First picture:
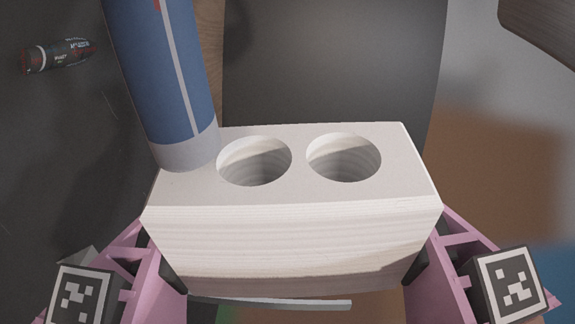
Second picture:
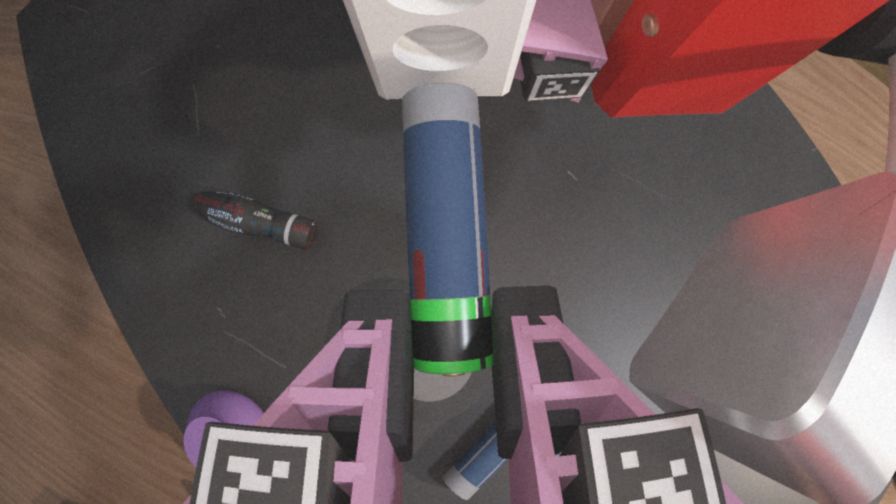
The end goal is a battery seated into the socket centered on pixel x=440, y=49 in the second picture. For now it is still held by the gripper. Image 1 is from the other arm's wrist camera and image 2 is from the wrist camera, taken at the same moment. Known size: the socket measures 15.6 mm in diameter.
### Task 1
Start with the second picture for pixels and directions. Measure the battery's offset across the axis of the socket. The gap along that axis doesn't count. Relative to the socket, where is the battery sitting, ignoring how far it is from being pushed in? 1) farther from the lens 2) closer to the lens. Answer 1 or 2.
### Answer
1

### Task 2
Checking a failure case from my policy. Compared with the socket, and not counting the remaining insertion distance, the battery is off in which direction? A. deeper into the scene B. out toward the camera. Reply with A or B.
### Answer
A

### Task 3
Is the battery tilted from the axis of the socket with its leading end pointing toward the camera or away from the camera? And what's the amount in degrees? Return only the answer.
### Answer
Toward, 1°

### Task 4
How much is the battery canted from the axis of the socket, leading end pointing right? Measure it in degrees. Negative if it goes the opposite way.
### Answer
-1

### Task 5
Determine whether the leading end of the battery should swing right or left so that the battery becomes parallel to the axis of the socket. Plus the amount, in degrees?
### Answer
Right, 1°
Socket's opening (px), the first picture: (253, 158)
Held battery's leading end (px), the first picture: (188, 149)
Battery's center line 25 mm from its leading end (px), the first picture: (153, 32)
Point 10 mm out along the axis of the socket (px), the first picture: (247, 117)
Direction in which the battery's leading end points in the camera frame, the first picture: [0.05, 0.73, 0.69]
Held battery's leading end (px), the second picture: (439, 96)
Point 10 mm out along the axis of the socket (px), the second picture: (441, 104)
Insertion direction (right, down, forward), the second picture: [-0.03, -1.00, 0.07]
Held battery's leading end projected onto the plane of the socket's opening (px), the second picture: (439, 83)
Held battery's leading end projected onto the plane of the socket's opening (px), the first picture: (191, 159)

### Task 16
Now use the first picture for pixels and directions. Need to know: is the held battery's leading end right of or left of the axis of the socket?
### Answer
Left

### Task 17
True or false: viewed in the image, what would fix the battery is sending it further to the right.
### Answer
True
